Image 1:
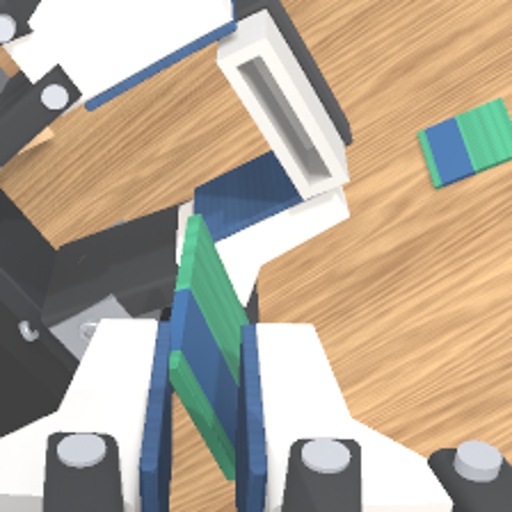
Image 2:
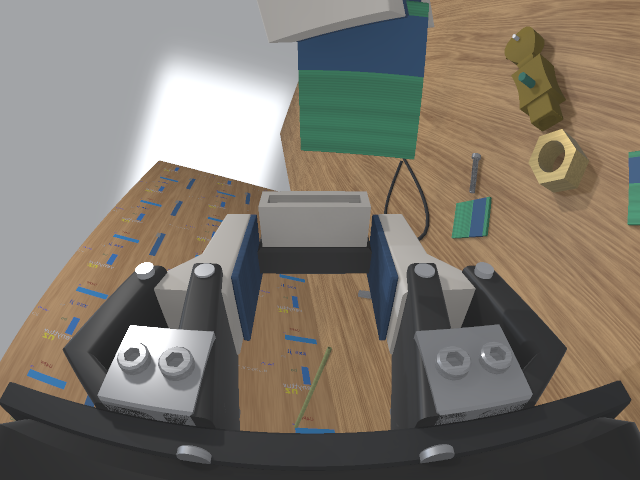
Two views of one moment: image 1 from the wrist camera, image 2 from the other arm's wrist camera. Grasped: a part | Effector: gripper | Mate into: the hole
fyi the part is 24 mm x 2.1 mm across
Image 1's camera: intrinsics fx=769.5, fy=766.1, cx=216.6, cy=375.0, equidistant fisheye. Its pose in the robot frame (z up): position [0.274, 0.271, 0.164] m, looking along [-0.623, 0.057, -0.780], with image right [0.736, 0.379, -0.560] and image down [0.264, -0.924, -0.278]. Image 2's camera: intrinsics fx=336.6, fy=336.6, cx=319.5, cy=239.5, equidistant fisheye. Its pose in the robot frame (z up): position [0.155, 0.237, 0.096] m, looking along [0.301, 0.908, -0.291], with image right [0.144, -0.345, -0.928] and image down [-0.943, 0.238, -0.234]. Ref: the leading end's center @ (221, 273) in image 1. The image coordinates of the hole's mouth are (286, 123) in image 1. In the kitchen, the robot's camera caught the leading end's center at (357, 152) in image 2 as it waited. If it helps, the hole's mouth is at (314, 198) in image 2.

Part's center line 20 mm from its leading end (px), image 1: (211, 363)
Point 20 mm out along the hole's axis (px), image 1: (289, 187)
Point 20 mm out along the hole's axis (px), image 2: (314, 131)
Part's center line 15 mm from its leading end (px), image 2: (360, 83)
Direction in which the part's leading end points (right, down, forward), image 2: [0.01, 0.79, 0.61]
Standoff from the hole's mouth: 20.8 mm
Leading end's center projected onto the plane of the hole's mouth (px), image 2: (351, 233)
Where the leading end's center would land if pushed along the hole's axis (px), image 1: (226, 200)

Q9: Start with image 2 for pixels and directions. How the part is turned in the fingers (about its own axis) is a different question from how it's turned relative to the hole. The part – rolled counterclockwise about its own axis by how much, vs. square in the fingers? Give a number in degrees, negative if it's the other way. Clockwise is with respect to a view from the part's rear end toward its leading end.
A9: 21

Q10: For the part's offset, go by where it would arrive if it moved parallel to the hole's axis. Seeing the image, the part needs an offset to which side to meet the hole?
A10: The left

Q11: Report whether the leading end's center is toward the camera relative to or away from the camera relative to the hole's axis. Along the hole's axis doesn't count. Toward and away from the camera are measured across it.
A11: Toward

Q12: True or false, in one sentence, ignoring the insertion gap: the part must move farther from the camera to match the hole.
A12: True, it must move farther from the camera.

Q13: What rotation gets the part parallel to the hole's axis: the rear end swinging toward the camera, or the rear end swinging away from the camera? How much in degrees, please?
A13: Away, 1°

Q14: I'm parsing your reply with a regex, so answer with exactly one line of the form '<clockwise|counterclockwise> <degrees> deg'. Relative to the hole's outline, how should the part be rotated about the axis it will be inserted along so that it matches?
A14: counterclockwise 11 deg

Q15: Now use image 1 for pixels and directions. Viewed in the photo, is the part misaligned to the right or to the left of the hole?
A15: Left
